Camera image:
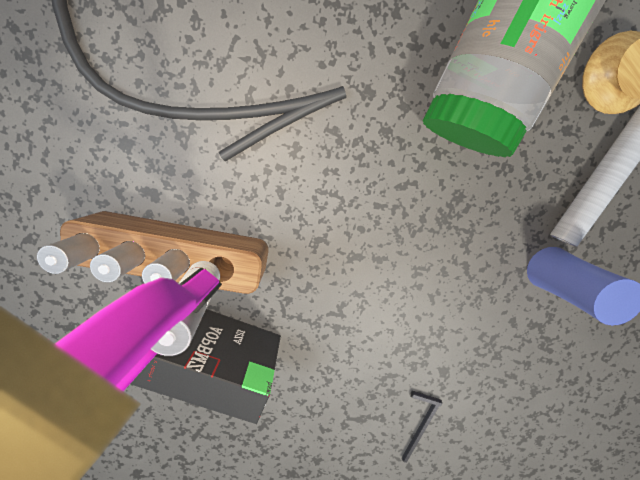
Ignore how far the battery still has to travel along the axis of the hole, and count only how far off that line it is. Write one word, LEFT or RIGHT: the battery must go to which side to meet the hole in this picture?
LEFT
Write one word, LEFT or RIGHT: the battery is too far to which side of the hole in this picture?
RIGHT
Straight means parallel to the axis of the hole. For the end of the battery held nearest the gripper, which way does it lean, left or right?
right
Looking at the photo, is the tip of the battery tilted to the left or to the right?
To the left.
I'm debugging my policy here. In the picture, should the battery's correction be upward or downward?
Downward
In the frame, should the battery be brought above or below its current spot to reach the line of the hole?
Below
